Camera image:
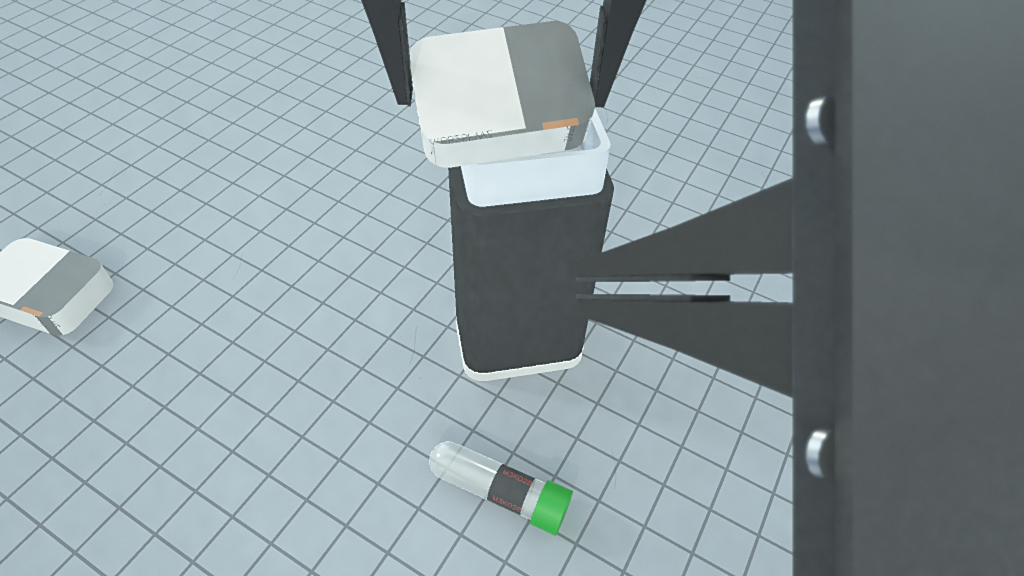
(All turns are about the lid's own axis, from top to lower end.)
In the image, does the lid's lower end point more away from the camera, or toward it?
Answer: Away

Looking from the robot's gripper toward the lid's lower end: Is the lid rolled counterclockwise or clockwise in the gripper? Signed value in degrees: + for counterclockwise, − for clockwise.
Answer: 10
